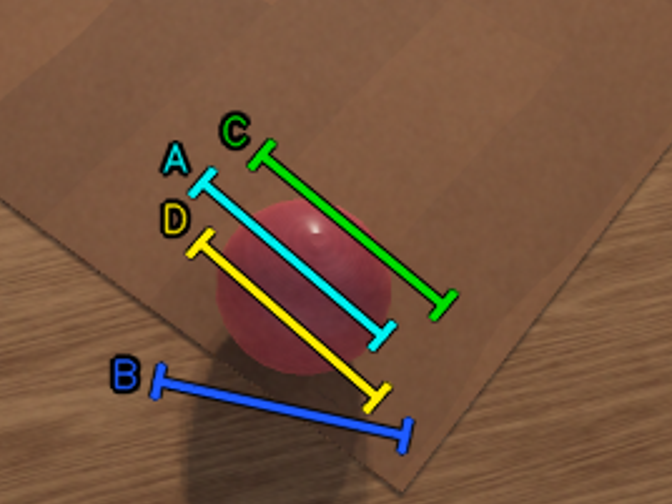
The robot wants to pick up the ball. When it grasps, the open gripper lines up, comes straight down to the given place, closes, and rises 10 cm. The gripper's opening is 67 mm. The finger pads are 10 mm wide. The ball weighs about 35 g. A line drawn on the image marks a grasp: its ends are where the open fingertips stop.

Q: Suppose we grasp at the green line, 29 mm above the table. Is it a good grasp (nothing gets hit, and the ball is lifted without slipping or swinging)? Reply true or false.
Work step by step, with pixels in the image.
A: Open fingertips: [261, 154] and [443, 305]
Way in: clear.
The fingers overlap it by 12 mm from their tips.
They meet a corner or a slope.
That's too steep for friction to hold.
Answer: false
